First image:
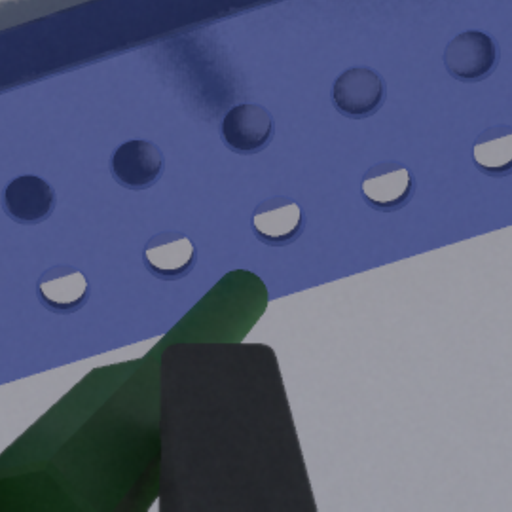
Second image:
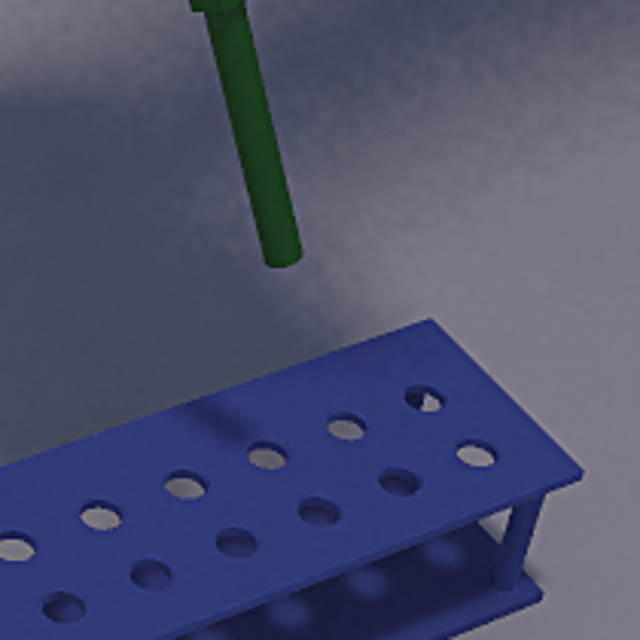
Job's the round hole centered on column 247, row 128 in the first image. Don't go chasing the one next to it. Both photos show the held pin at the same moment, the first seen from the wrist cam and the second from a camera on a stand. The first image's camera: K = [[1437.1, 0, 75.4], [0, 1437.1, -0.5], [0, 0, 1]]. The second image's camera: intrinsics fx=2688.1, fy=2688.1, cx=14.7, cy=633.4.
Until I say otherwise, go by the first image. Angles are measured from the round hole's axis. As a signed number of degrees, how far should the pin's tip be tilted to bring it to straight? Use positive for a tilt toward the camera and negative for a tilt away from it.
+18°
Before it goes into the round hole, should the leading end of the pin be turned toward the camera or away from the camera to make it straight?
toward
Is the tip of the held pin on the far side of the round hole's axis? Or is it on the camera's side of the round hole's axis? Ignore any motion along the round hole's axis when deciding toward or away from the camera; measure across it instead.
Far side
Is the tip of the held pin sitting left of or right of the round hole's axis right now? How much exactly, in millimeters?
6.7 mm left
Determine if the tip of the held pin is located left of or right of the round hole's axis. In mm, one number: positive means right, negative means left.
-6.7
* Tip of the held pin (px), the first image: (241, 296)
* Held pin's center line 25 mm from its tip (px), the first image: (193, 351)
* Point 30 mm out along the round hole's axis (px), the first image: (273, 210)
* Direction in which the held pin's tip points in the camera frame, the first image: [0.31, -0.03, 0.95]
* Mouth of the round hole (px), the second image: (267, 452)
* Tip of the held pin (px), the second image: (283, 257)
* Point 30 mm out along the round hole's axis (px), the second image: (295, 321)
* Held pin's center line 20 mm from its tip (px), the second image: (258, 149)
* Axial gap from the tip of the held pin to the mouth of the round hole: 47.0 mm
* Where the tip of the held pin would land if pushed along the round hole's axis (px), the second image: (240, 468)
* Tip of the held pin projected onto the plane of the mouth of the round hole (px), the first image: (206, 150)
